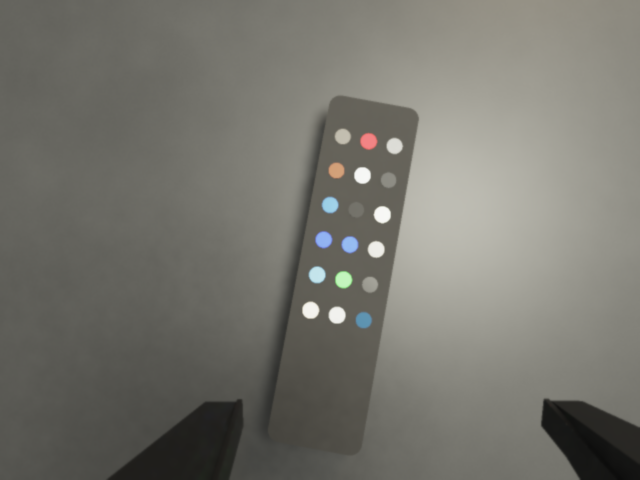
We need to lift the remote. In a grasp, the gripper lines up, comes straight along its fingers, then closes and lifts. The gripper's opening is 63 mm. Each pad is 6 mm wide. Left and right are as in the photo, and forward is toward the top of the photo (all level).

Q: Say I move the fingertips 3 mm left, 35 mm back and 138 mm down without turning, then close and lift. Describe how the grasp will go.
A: A finger hits the remote on the way in.
